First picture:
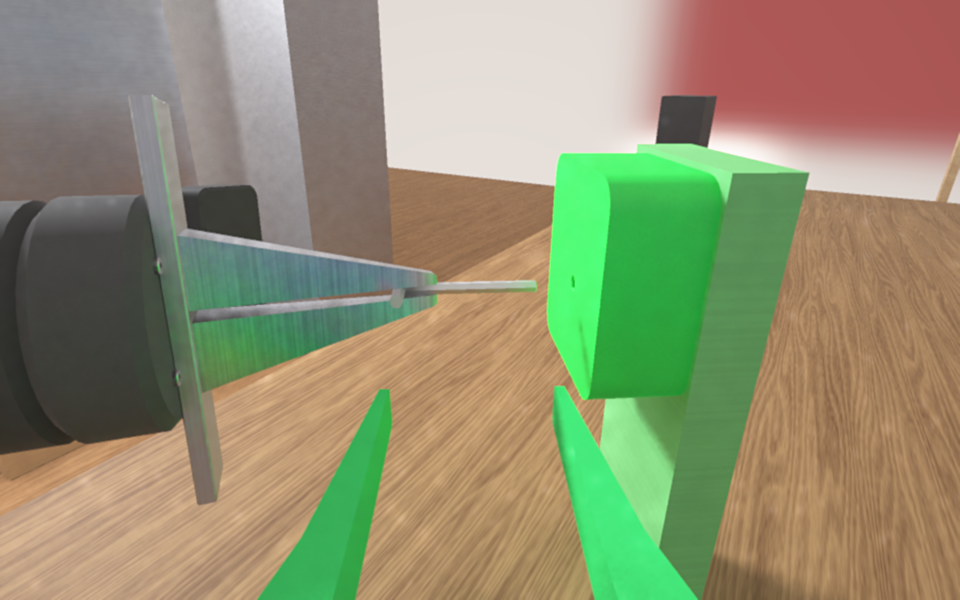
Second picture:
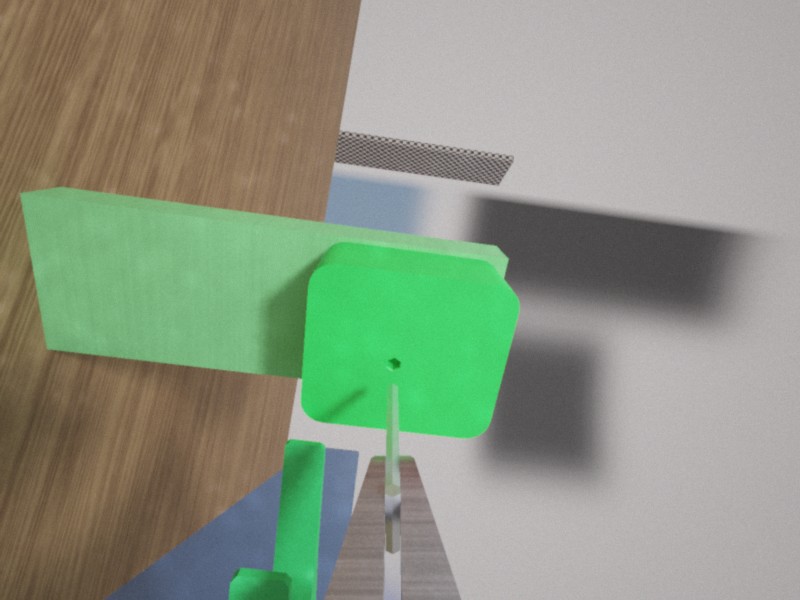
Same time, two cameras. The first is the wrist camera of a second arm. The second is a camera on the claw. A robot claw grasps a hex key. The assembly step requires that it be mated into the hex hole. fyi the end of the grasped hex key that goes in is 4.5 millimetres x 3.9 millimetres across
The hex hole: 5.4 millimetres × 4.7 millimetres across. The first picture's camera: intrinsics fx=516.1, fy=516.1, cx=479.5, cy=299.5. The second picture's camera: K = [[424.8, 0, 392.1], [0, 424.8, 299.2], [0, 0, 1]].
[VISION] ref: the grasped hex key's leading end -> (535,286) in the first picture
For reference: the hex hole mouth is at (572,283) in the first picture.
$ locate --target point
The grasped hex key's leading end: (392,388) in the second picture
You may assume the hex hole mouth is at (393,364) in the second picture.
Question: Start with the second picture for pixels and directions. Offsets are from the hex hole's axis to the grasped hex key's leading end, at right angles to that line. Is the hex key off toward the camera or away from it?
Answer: away
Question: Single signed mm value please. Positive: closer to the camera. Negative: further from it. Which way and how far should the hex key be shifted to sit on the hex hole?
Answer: 2
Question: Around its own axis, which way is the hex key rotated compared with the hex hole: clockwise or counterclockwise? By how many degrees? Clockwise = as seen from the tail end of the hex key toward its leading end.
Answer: Counterclockwise, 8°
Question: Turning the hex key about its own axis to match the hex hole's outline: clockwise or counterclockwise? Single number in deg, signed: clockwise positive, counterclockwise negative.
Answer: 8
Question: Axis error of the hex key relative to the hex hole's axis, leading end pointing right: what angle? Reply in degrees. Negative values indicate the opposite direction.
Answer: 0
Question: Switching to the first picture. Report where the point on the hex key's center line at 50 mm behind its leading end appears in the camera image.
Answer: (400,289)
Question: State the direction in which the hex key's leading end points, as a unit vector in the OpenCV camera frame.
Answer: [1.00, -0.03, 0.09]
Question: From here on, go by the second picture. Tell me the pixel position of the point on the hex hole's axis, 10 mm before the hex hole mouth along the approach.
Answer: (393,377)
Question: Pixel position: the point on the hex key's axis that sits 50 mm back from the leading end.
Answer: (392,495)
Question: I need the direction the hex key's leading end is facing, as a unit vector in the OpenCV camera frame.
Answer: [0.00, -0.36, 0.93]
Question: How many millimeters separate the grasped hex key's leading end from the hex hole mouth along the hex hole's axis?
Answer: 15 mm
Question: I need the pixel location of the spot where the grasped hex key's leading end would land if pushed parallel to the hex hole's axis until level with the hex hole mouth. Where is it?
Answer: (392,368)
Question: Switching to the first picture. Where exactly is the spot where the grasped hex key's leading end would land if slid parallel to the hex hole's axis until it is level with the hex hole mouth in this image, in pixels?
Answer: (574,285)
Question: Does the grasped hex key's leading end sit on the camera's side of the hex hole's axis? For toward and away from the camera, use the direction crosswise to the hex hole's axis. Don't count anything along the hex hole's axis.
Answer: Yes
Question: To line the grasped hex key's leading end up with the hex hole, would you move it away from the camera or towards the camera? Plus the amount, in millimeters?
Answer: Away, 2 mm
